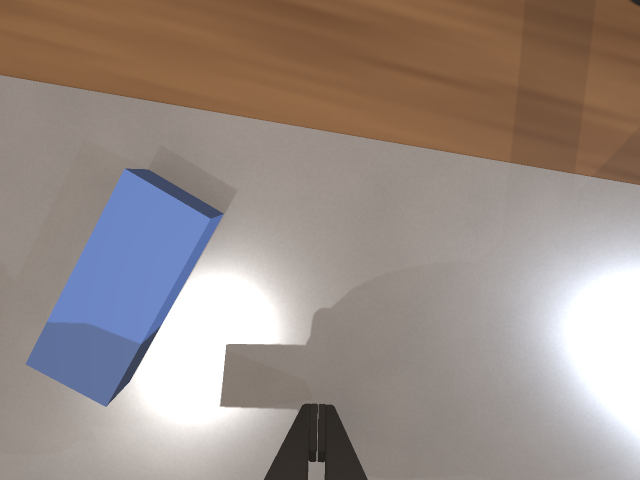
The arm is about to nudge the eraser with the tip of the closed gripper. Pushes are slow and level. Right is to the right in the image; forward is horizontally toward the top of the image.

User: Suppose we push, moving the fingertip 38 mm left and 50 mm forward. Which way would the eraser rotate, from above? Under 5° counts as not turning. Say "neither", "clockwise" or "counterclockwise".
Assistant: counterclockwise

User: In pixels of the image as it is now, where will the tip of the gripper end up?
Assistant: [176, 238]

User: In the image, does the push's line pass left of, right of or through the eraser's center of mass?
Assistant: Right of it

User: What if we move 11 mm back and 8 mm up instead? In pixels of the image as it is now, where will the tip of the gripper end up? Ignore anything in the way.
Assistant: [317, 465]
